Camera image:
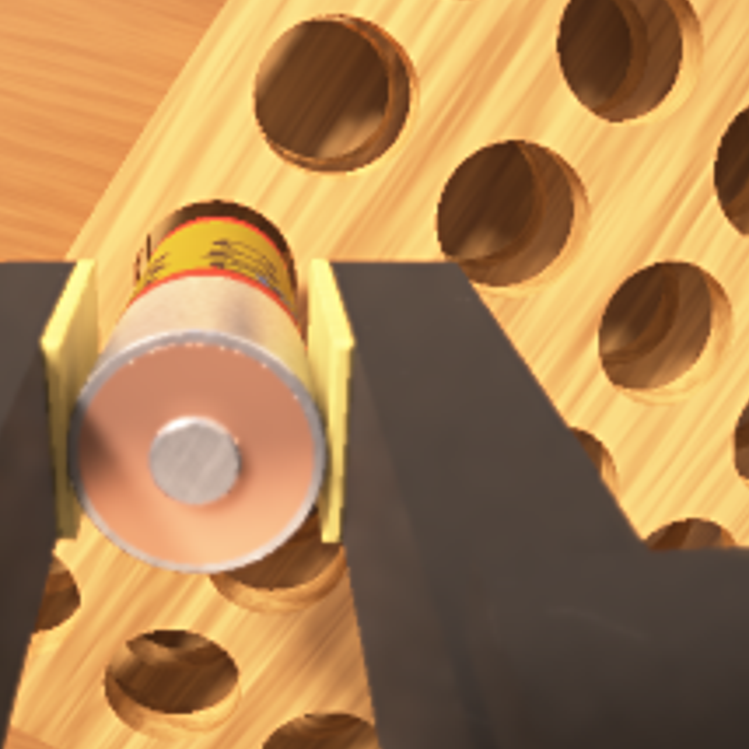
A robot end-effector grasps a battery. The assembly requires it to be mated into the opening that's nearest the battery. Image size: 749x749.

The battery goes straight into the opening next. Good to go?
Yes. It's lined up and straight, so guide it straight in.
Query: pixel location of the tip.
[216, 288]
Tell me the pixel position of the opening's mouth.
[215, 281]
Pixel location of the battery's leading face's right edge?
[289, 288]
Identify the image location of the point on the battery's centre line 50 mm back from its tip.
[204, 386]
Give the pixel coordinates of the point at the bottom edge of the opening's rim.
[215, 359]
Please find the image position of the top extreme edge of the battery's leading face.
[216, 216]
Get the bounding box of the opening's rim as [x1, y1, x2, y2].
[134, 200, 297, 358]
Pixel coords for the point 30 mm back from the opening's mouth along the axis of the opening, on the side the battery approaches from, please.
[211, 337]
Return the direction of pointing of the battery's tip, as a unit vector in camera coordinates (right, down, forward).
[0.01, -0.27, 0.96]
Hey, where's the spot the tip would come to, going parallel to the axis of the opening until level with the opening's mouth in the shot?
[217, 287]
